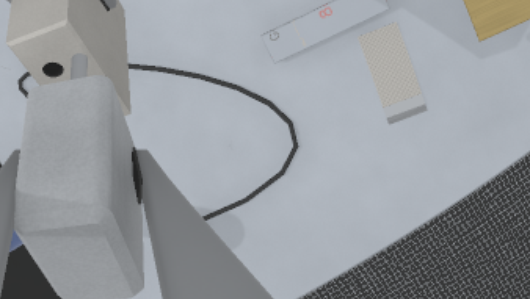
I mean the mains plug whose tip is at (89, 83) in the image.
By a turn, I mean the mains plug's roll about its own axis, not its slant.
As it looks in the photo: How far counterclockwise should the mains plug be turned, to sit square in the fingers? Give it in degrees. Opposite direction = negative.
-16
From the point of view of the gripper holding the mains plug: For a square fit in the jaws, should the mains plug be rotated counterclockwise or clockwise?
clockwise
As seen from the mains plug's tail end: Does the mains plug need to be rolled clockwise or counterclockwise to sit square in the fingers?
clockwise
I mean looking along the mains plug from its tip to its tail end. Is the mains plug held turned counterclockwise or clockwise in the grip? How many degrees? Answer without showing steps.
16° clockwise
